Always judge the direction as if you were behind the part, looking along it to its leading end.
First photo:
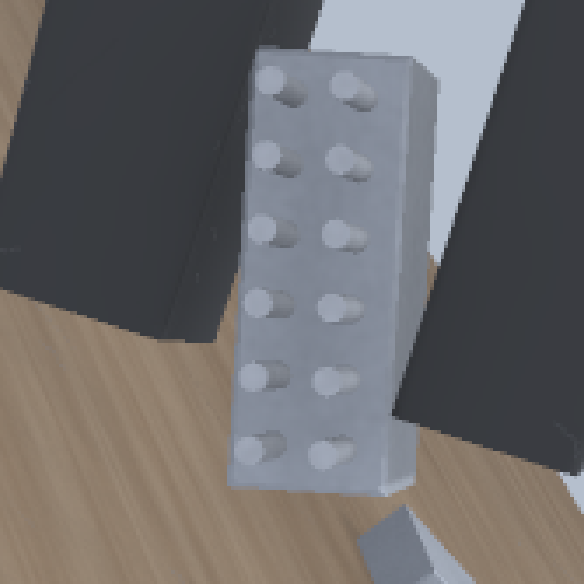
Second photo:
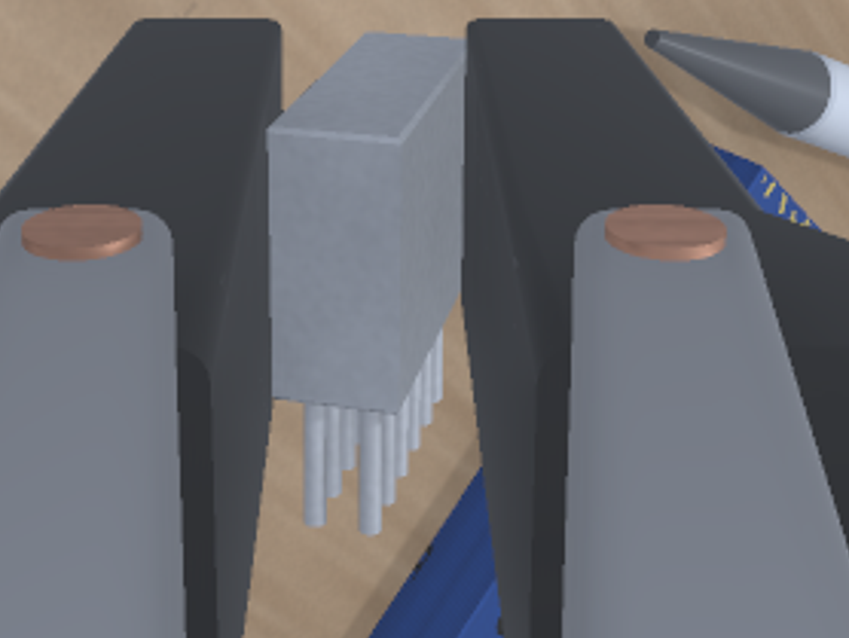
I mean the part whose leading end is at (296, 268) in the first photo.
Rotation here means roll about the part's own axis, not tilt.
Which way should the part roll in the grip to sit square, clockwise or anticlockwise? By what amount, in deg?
14 degrees anticlockwise
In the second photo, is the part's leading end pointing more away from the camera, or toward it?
Away
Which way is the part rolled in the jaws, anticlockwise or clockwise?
Clockwise
